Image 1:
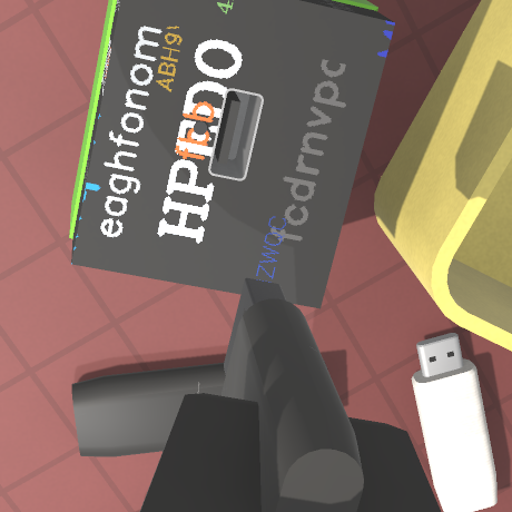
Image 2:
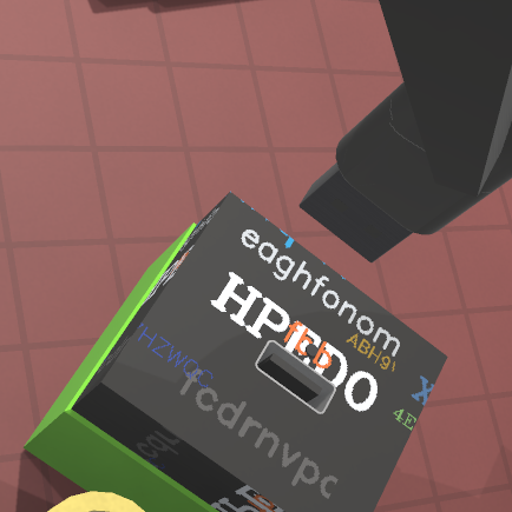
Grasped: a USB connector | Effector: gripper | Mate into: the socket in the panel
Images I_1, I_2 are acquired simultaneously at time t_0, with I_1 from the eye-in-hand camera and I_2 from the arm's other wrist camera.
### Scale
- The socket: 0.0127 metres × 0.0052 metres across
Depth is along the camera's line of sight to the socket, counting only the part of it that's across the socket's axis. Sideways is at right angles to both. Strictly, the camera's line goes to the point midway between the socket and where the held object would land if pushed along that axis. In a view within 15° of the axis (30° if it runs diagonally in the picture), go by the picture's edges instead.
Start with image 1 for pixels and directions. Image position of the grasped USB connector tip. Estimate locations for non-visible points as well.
(251, 325)

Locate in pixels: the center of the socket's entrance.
(235, 135)

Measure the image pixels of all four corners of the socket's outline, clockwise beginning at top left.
(227, 89), (262, 96), (243, 179), (209, 172)

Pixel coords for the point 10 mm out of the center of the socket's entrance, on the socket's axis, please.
(243, 150)

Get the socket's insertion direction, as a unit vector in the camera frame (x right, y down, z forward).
[-0.14, -0.37, 0.92]

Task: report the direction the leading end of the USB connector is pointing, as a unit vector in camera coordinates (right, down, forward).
[-0.14, -0.37, 0.92]

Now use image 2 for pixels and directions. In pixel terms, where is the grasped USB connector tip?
(341, 223)

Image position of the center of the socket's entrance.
(296, 377)

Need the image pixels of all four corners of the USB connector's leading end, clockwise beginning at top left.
(312, 182), (385, 239), (371, 264), (297, 207)

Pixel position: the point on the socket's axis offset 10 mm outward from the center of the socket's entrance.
(326, 357)

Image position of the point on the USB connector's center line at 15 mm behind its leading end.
(402, 175)

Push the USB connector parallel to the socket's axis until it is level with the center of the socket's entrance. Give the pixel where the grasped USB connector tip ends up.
(216, 325)

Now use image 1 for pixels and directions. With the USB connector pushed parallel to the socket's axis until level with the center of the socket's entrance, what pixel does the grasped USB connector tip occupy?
(221, 230)

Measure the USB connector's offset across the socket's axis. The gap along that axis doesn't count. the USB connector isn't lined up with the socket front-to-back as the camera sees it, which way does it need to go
forward, toward the camera

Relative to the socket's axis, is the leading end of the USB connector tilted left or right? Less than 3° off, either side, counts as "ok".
ok

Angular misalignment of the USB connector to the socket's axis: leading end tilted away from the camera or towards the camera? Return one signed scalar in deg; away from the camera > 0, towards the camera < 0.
0
